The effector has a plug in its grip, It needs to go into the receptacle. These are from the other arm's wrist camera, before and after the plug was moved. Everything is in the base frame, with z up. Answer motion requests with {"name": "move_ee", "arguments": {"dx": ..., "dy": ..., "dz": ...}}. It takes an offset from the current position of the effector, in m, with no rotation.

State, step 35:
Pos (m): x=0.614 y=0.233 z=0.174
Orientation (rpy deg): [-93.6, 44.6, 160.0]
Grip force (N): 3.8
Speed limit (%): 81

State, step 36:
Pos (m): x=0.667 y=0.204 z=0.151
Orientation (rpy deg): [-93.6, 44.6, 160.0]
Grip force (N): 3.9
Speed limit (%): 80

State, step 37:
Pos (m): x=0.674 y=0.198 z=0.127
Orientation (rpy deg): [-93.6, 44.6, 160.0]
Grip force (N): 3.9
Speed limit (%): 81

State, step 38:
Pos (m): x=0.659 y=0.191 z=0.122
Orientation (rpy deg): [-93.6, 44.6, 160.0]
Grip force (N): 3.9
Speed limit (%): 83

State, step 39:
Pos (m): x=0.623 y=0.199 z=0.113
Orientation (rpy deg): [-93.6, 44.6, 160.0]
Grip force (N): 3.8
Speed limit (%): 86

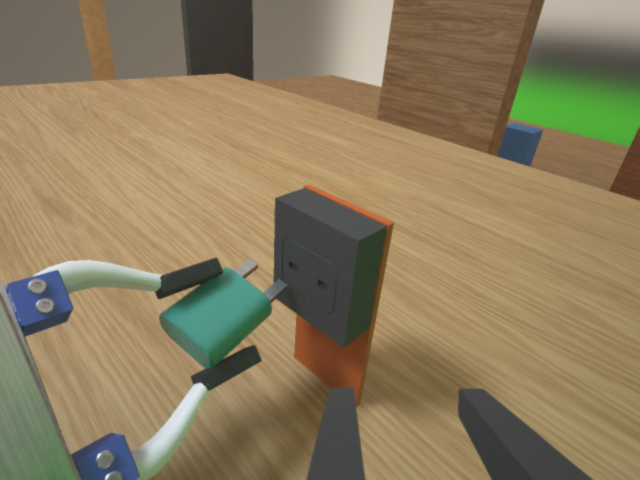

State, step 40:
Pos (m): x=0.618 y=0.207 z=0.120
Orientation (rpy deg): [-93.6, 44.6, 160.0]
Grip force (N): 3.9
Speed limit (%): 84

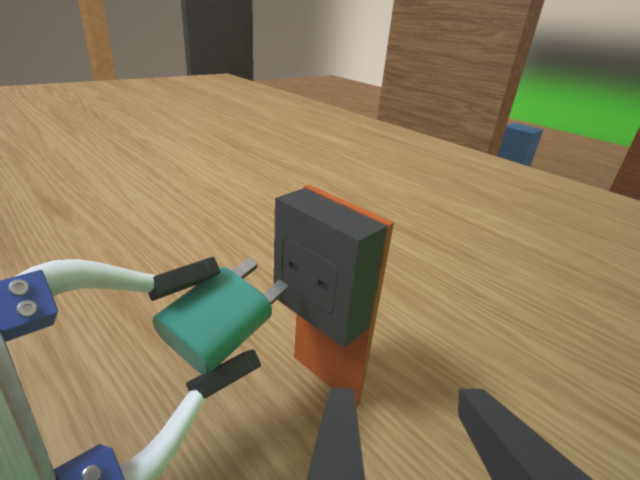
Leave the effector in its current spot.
{"name": "move_ee", "arguments": {"dx": 0.000, "dy": 0.000, "dz": 0.000}}
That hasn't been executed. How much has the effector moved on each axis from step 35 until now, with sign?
x=0.004 y=-0.026 z=-0.054
